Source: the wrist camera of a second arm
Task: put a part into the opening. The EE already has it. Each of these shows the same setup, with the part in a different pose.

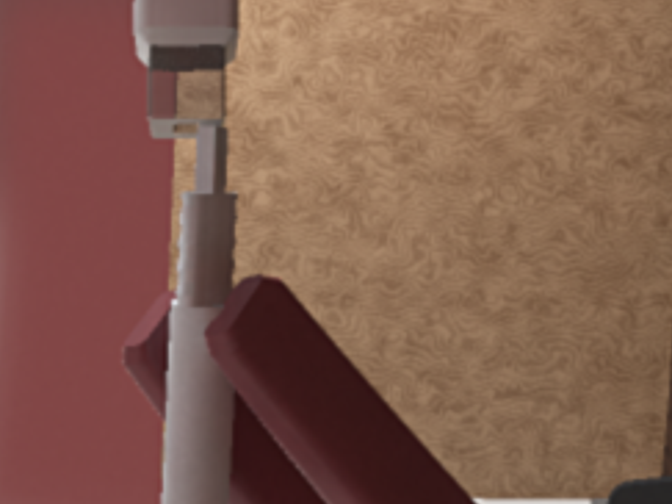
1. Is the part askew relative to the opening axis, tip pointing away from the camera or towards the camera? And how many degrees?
Towards, 11 degrees

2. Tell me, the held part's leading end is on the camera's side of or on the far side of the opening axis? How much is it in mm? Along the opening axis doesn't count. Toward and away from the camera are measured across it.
Camera's side, 3.1 mm

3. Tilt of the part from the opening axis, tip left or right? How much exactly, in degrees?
Right, 3 degrees

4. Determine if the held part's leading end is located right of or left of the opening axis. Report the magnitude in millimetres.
Right, 2.7 mm

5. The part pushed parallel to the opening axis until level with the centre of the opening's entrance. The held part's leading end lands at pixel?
(213, 122)

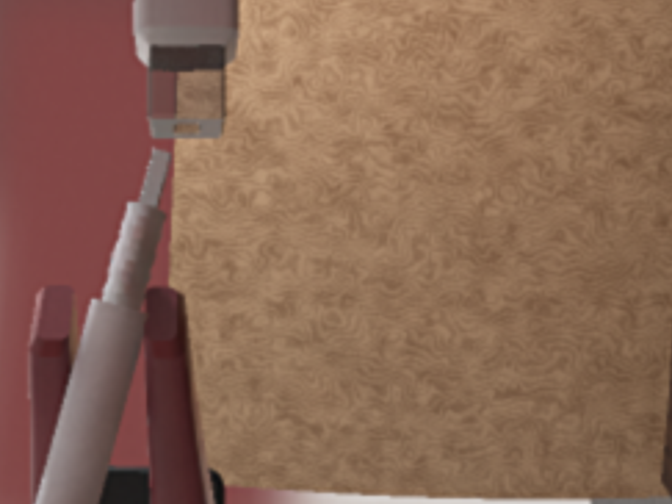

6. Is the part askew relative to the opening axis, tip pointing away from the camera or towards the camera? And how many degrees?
Towards, 3 degrees

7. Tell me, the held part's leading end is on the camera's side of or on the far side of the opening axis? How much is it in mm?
Far side, 10.4 mm

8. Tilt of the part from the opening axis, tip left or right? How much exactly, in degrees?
Right, 15 degrees

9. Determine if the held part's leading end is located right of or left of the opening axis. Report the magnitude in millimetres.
Left, 2.7 mm

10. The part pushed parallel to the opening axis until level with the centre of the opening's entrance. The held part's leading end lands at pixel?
(162, 149)

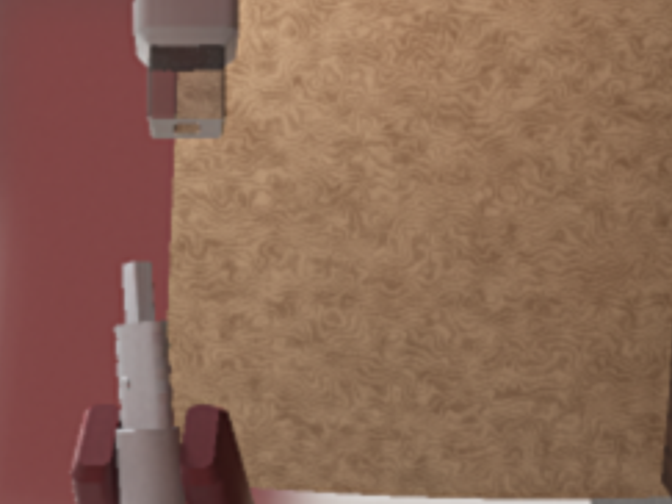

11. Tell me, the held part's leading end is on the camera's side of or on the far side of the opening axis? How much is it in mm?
Far side, 7.4 mm

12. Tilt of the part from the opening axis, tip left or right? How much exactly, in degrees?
Left, 4 degrees

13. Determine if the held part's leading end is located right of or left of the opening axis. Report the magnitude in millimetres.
Left, 5.4 mm

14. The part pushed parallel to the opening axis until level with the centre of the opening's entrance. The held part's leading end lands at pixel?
(137, 143)

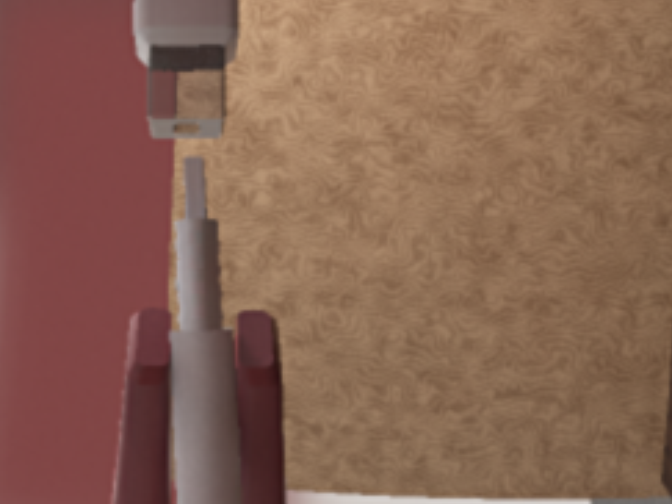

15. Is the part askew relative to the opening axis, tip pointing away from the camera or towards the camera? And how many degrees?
Towards, 4 degrees

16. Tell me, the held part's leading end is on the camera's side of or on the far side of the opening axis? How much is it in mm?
Far side, 1.4 mm

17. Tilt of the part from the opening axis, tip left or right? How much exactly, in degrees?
Left, 2 degrees

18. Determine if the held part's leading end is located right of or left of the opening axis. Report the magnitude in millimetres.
Right, 0.7 mm

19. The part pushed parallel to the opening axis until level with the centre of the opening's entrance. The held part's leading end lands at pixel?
(194, 131)
